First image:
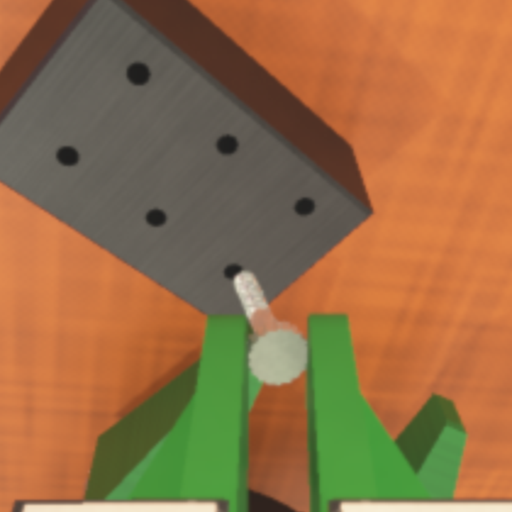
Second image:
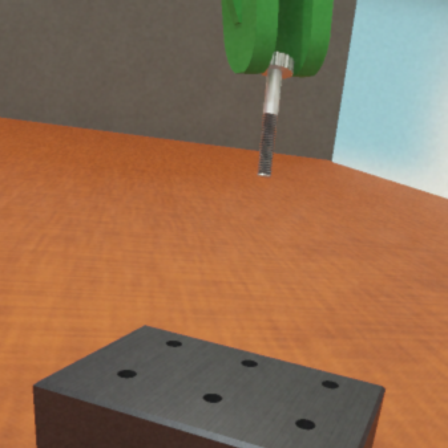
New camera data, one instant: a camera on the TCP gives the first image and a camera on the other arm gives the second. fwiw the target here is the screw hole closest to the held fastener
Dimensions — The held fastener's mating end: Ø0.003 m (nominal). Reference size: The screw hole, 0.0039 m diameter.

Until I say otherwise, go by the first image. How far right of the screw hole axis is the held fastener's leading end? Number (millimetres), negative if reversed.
-0.1
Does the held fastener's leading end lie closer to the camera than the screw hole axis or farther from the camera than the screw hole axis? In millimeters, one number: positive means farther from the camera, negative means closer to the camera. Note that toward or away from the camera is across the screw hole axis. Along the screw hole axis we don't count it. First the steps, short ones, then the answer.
The first image: tip at (244, 281), screw hole at (227, 144)
The second image: tip at (264, 176), screw hole at (249, 363)
Let g be the gap along the axis, d the offset away from the first image's camera, and s the offset to the right in the first image
s ≈ -0.1 mm
In the first image it looks 17.9 mm out along the axis: 0.49 g + 0.87 d = 17.9
In the second image it looks 37.6 mm out along the axis: 0.91 g - 0.36 d + 0.21 s = 37.6
Solving: g = 40.5 mm, d = -2.2 mm
Final answer: -2.2
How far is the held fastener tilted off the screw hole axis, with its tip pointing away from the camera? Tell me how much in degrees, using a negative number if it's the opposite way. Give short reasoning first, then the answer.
If it were straight, the held fastener would be seen about 38° from end-on
It's seen about 25° from end-on
Its back end leans 38 - 25 = 13° closer to the camera, so its tip points farther from the camera
Final answer: 13
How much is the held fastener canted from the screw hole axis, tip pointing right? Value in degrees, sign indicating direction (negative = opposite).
-7
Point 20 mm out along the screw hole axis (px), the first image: (236, 211)
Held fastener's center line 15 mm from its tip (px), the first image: (266, 329)
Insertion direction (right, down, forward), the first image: [-0.08, -0.71, 0.70]
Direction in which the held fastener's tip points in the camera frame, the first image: [-0.18, -0.50, 0.85]
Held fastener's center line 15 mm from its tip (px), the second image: (272, 98)
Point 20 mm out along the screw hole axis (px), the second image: (259, 278)
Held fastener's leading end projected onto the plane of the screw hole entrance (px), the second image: (244, 359)
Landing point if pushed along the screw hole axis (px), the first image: (224, 132)
